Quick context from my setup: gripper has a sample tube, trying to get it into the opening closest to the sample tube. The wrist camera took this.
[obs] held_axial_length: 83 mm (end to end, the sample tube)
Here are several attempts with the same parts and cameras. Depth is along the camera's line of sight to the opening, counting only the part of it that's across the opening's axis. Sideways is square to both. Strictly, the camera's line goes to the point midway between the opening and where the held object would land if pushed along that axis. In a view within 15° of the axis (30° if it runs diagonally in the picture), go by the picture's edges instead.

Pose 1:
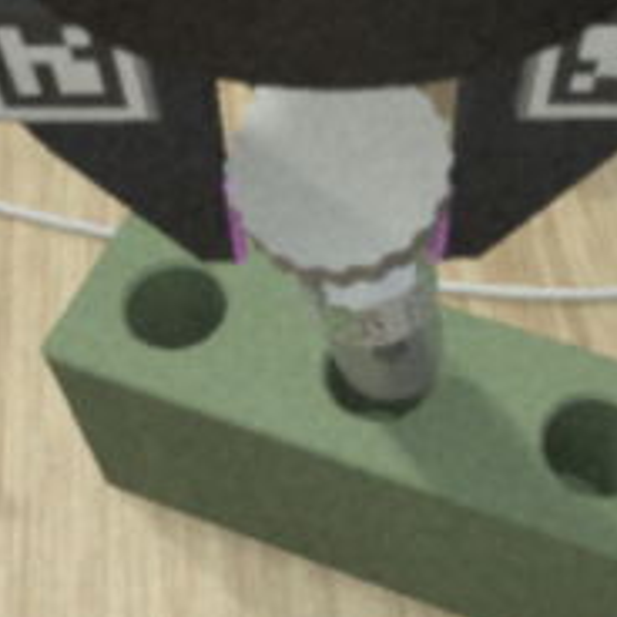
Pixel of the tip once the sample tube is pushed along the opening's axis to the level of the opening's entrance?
(388, 375)

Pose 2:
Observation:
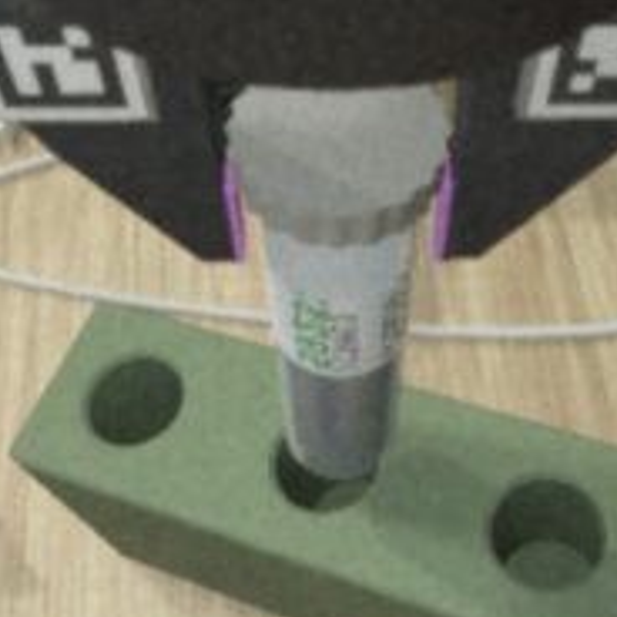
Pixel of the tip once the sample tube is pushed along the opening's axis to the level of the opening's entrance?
(353, 457)

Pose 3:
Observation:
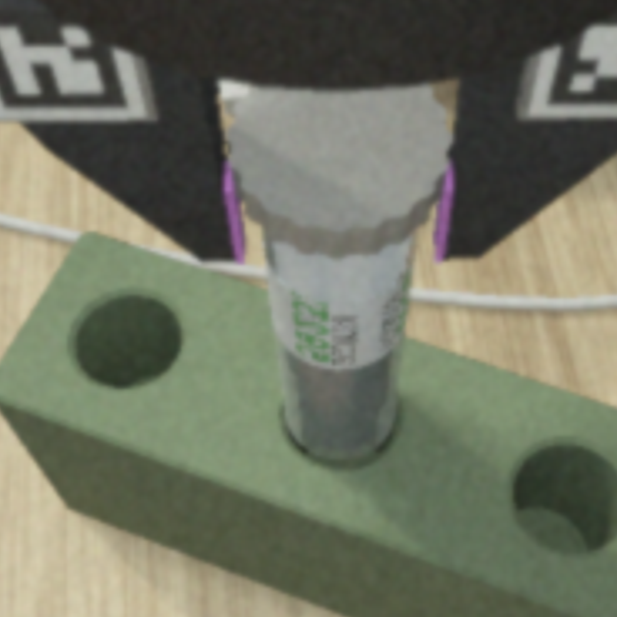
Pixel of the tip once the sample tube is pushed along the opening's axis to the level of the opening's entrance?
(340, 413)

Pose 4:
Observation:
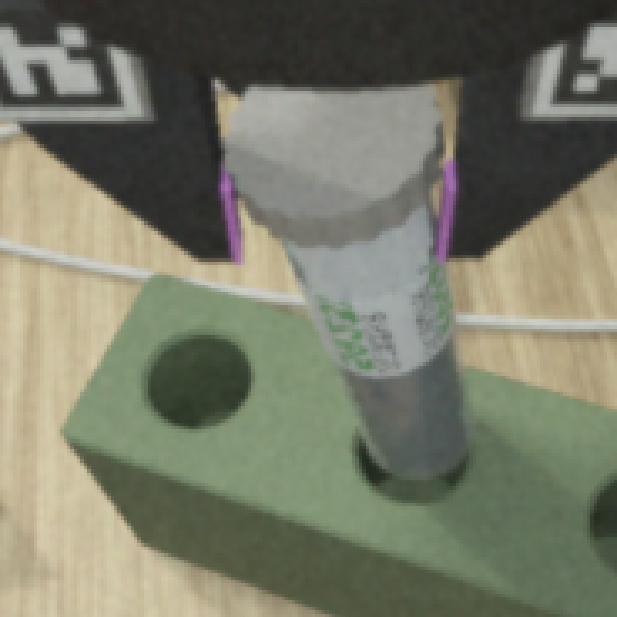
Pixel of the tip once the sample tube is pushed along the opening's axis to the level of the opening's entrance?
(420, 441)

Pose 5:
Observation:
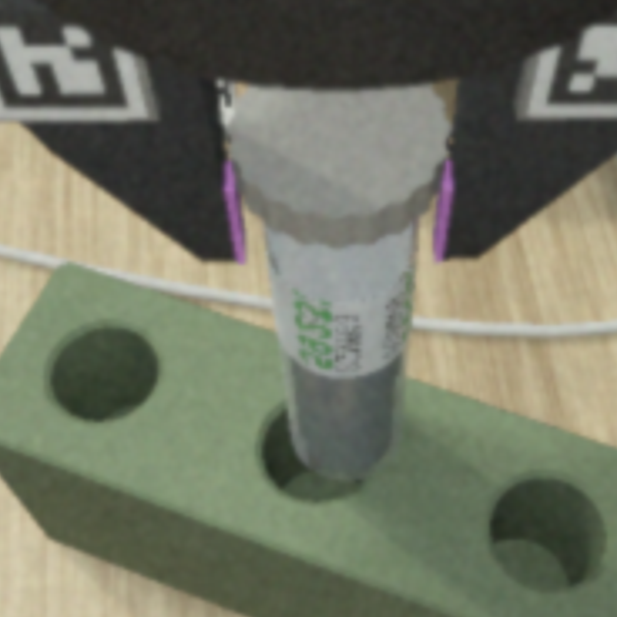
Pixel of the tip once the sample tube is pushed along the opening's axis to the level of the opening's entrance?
(347, 439)
